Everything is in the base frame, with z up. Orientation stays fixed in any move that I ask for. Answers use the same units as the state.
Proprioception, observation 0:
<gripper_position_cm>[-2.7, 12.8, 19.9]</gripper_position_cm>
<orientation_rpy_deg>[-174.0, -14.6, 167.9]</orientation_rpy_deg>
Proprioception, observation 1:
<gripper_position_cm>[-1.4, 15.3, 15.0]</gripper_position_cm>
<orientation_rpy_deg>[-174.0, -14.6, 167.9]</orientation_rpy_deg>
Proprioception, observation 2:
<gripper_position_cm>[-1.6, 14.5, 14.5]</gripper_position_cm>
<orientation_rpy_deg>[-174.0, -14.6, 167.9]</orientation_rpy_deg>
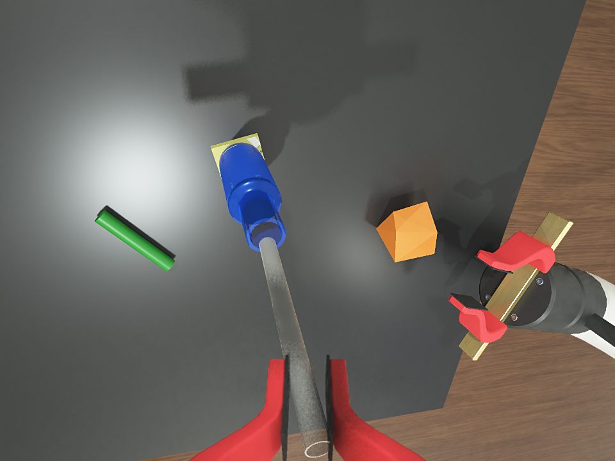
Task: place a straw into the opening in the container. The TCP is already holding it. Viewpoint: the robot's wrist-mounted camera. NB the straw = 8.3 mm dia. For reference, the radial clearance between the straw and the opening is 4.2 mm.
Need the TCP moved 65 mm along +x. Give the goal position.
[4.9, 14.5, 14.5]
